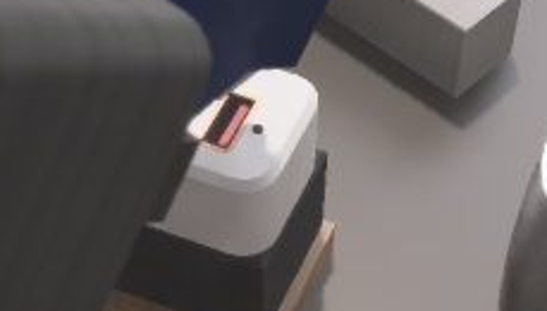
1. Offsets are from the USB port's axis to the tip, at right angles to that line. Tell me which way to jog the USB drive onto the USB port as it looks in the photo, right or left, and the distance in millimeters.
Left, 1 millimeter
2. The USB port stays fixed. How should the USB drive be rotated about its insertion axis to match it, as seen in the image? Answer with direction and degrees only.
counterclockwise 19.0 degrees
